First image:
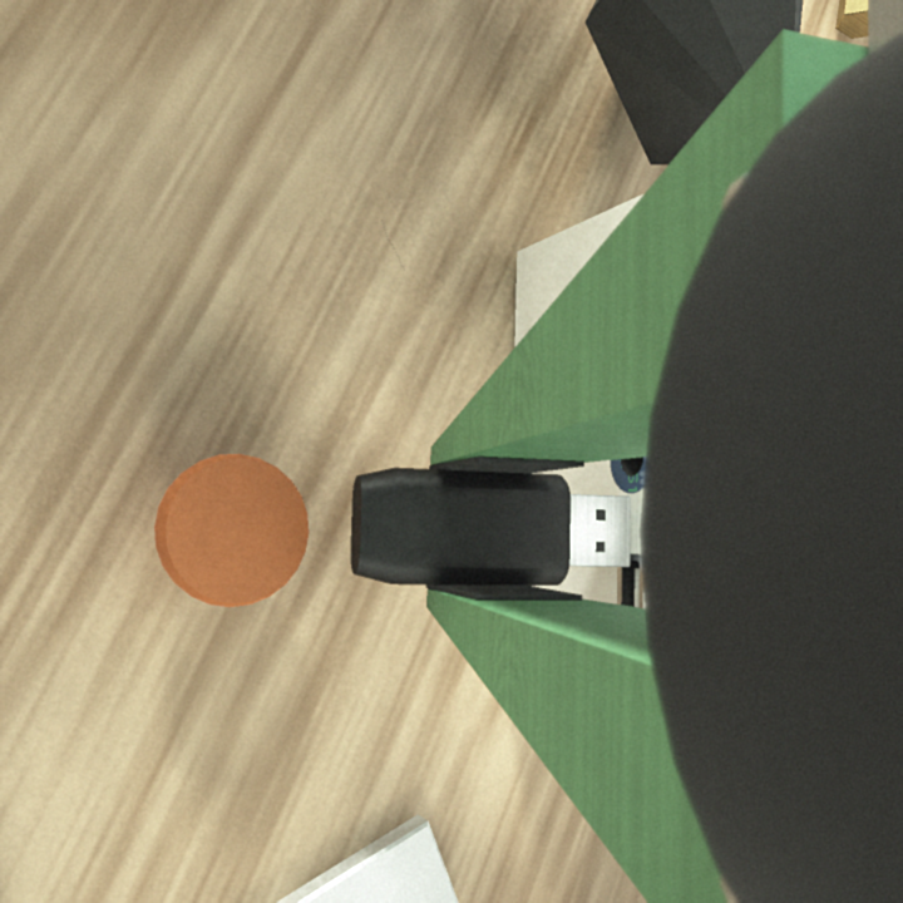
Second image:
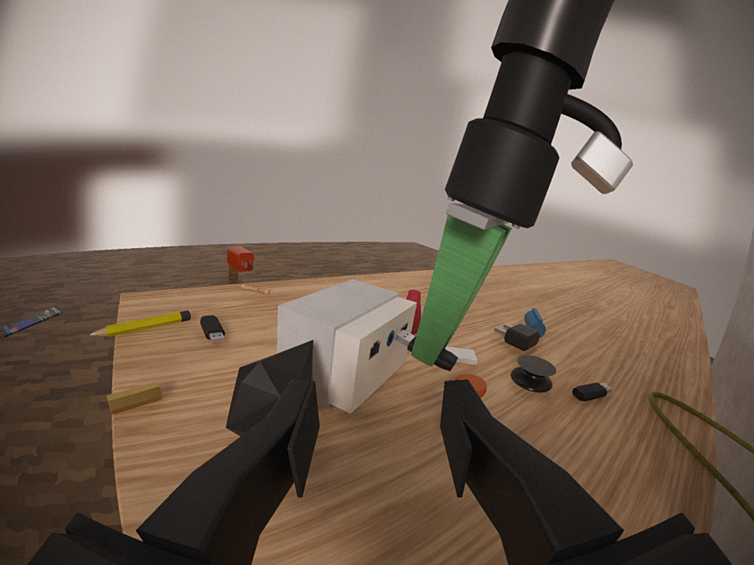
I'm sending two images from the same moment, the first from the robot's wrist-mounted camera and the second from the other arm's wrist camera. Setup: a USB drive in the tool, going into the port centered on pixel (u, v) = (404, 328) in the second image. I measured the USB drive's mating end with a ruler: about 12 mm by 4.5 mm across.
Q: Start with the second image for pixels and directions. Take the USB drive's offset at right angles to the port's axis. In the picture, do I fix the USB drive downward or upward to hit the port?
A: Fix it upward in the picture.

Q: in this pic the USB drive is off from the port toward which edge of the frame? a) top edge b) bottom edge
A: b

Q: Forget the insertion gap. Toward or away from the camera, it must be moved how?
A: Away from the camera

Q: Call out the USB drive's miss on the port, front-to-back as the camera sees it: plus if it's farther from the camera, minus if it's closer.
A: -9.5 mm

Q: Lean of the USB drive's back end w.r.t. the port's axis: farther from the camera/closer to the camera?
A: farther

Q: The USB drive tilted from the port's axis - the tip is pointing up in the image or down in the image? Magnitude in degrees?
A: up, 10°

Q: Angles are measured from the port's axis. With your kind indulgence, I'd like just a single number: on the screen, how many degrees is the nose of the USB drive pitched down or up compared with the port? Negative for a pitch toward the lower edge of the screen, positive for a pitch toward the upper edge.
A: +10°
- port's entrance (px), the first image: (630, 596)
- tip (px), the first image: (624, 531)
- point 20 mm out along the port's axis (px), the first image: (531, 597)
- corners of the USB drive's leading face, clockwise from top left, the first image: (619, 496), (631, 496), (630, 567), (618, 566)
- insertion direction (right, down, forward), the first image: [0.88, 0.06, 0.47]
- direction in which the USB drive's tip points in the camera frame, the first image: [0.95, 0.05, 0.29]
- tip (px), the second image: (398, 334)
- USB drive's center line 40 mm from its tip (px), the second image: (445, 359)
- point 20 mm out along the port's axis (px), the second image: (428, 336)
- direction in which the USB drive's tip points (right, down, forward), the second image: [-0.84, -0.43, 0.35]
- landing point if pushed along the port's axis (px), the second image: (397, 334)
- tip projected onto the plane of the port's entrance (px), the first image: (627, 531)
